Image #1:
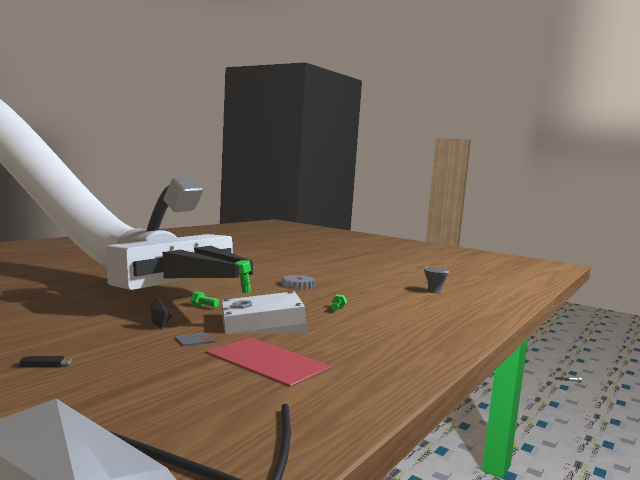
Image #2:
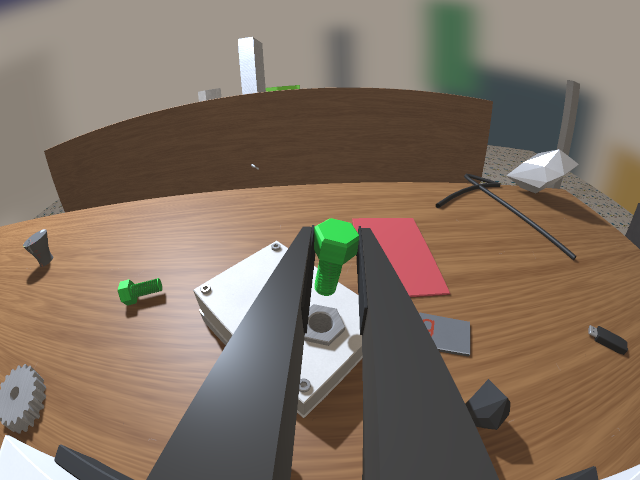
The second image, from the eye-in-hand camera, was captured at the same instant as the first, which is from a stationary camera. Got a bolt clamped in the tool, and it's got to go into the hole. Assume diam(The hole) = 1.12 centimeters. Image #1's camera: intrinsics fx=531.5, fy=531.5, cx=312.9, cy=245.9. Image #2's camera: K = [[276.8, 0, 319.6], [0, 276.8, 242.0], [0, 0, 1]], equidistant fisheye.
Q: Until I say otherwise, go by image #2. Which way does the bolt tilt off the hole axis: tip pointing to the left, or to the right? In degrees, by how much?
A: 5° left
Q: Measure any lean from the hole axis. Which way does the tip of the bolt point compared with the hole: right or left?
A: Left
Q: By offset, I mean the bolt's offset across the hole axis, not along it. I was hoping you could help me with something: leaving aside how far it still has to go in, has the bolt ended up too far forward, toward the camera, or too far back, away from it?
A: back
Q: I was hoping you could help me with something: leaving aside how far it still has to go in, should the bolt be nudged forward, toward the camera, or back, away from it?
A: forward
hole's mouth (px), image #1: (242, 302)
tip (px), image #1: (246, 291)
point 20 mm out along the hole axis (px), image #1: (240, 284)
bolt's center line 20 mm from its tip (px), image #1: (243, 273)
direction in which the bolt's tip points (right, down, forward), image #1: [0.12, 0.96, 0.25]
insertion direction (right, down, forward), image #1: [0.06, 0.98, 0.19]
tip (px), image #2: (324, 288)
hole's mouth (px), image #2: (321, 322)
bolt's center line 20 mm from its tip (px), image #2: (332, 254)
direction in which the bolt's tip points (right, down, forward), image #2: [-0.14, 0.77, 0.62]
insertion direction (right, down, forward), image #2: [-0.06, 0.78, 0.62]
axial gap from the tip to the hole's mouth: 13.7 mm
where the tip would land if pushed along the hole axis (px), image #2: (322, 306)
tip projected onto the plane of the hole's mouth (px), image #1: (247, 304)
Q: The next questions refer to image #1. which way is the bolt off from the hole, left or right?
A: right
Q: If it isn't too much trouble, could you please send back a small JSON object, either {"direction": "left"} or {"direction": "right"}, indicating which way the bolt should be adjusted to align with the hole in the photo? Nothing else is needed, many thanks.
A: {"direction": "left"}
